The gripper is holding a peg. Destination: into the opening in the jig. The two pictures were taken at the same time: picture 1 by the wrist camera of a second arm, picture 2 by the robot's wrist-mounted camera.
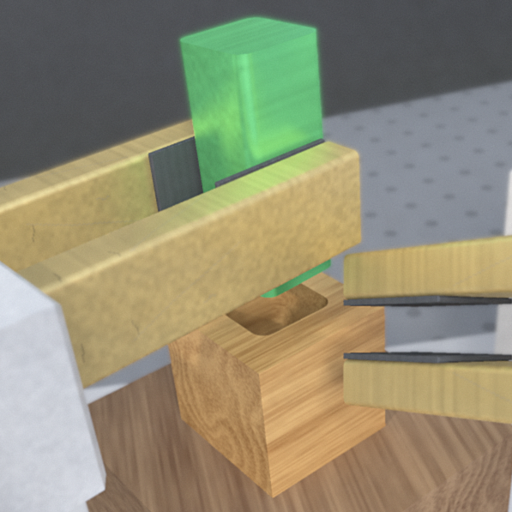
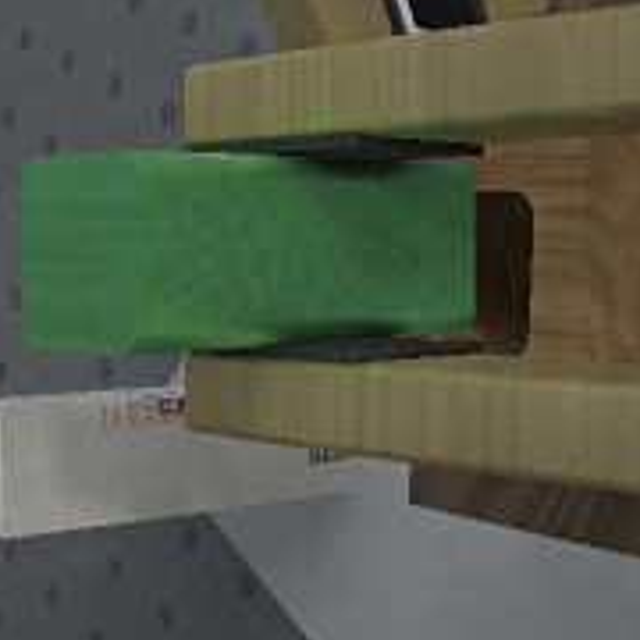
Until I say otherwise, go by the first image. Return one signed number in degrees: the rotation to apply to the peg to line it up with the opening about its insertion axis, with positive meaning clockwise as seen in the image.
3
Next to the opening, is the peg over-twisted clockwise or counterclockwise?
counterclockwise
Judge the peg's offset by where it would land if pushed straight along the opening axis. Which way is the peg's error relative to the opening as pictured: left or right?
Right
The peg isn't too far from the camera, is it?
No, it isn't.
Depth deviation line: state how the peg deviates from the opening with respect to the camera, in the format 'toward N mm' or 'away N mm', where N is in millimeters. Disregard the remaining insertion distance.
toward 2.2 mm
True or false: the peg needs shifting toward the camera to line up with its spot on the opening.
False
